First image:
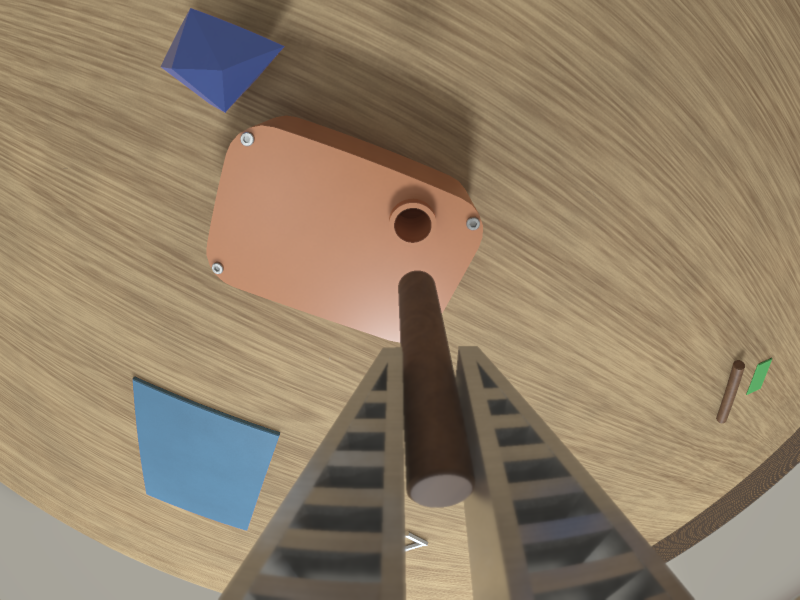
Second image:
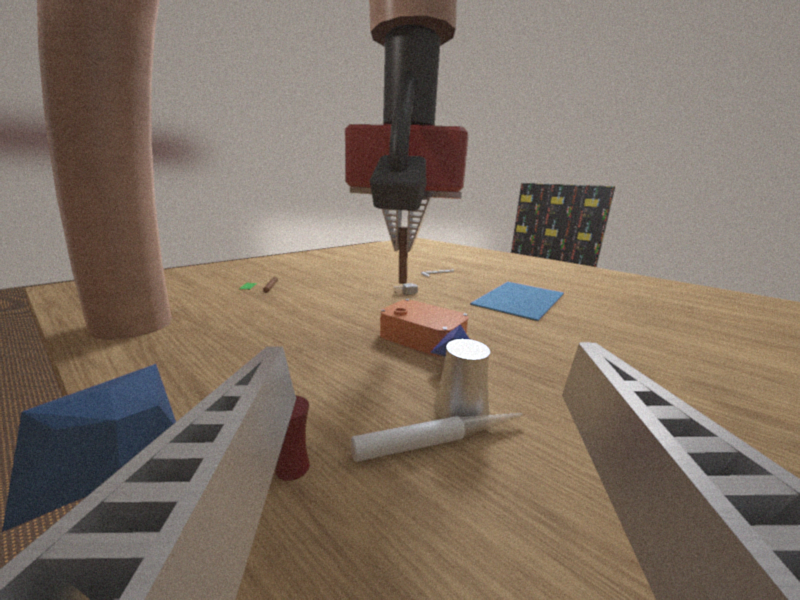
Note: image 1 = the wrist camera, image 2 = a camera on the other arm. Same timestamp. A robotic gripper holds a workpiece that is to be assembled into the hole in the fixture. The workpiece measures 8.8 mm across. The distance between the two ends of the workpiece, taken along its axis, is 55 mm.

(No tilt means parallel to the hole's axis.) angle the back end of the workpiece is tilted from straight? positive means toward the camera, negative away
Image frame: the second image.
+2°
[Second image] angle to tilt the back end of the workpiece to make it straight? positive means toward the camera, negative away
-2°
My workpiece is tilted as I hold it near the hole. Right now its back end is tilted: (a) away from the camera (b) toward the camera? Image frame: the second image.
b
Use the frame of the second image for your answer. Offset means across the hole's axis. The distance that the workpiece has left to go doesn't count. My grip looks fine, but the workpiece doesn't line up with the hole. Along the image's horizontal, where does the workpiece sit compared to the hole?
To the right of it.
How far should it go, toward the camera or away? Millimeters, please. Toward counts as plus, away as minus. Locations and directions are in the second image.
+4.8 mm
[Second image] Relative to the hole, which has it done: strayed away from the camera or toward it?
away
